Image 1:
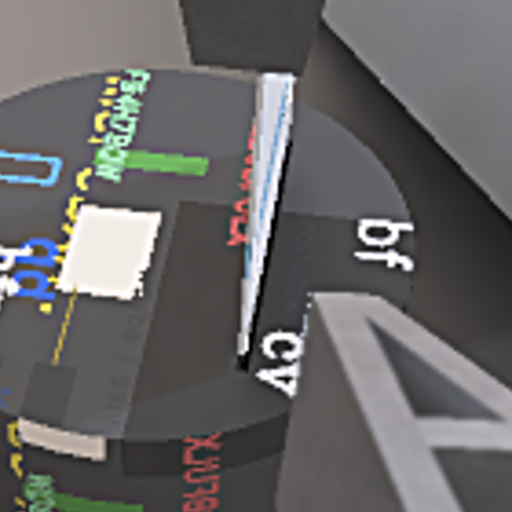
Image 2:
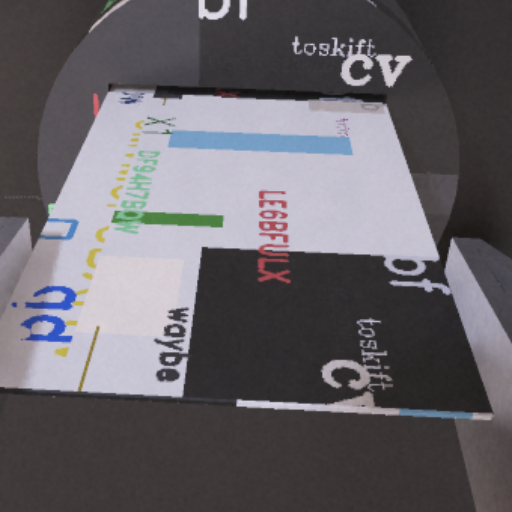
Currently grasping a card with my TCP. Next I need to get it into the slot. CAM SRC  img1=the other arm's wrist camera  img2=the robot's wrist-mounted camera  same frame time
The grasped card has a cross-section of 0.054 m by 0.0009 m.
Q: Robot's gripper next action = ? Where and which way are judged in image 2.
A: It's lined up and straight, so slide it straight in.

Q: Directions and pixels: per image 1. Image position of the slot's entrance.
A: (265, 249)

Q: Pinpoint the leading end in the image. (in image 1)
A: (265, 237)

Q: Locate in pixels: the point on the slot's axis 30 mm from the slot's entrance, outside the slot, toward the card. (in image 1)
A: (276, 109)

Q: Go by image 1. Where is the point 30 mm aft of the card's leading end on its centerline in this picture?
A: (276, 96)

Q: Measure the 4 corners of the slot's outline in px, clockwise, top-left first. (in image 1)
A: (281, 141), (292, 142), (248, 370), (235, 368)

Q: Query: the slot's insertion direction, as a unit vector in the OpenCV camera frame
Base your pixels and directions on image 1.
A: [0.11, 0.66, 0.74]

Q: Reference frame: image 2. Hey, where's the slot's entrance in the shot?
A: (246, 93)

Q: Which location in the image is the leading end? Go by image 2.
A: (245, 99)

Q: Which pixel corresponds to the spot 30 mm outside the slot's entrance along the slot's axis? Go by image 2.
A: (242, 158)

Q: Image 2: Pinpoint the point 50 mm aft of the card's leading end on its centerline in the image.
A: (238, 228)

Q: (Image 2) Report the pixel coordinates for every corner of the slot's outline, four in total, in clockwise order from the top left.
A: (110, 83), (385, 94), (383, 103), (110, 92)

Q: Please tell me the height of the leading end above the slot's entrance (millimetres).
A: 3 mm

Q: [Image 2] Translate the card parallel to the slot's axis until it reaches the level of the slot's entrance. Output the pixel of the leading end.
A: (246, 94)

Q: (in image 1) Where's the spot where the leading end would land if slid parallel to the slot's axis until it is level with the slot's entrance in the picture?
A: (264, 248)
